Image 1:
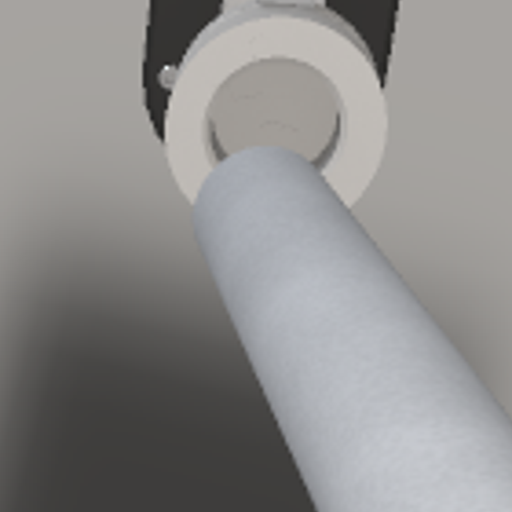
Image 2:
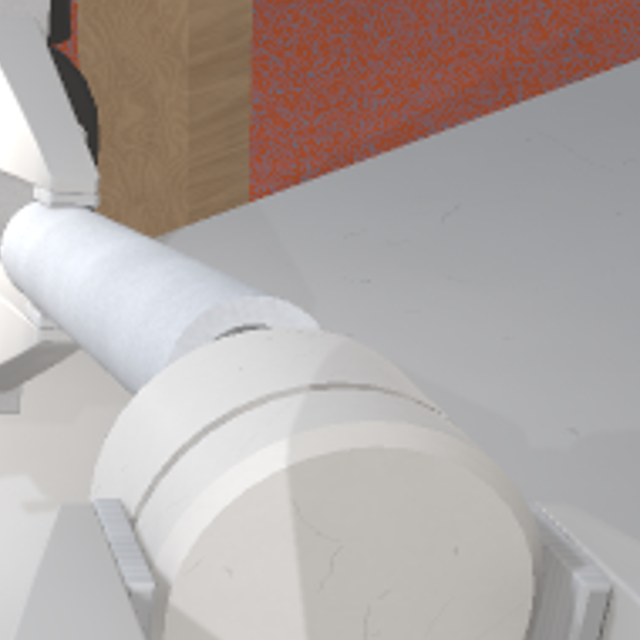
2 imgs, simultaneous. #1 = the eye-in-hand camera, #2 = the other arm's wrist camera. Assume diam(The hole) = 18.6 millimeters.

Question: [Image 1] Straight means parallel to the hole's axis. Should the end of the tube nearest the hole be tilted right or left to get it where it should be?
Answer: right
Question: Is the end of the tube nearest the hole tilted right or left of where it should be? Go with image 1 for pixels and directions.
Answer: left
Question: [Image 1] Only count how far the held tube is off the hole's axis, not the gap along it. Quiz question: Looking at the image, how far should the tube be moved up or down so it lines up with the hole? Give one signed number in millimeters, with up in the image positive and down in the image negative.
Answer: +6 mm
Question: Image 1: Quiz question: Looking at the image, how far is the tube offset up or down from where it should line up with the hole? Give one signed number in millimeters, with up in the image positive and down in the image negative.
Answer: -6 mm
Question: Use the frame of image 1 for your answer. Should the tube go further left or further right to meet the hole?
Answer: right
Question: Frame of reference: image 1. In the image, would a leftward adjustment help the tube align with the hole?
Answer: No
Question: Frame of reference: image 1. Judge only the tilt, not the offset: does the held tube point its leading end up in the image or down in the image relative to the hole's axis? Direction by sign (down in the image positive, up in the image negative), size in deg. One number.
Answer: -1
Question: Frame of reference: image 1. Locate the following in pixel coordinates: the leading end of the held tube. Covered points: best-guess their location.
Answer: x=261, y=214
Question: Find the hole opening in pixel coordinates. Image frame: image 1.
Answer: x=274, y=130
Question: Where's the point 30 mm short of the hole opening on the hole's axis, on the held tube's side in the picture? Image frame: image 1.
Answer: x=274, y=175
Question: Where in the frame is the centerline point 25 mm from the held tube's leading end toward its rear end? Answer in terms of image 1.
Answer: x=293, y=268
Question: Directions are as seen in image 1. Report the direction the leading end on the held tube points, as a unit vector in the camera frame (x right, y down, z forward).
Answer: [0.01, -0.43, 0.90]
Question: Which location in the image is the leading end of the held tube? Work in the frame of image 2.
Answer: x=249, y=382
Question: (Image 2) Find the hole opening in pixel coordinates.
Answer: x=263, y=493
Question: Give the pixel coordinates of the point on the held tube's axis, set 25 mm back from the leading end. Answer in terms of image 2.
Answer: x=191, y=343
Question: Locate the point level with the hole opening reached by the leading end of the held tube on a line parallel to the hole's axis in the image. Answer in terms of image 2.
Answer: x=329, y=484
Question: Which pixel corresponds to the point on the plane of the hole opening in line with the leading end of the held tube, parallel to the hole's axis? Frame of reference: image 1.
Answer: x=263, y=170
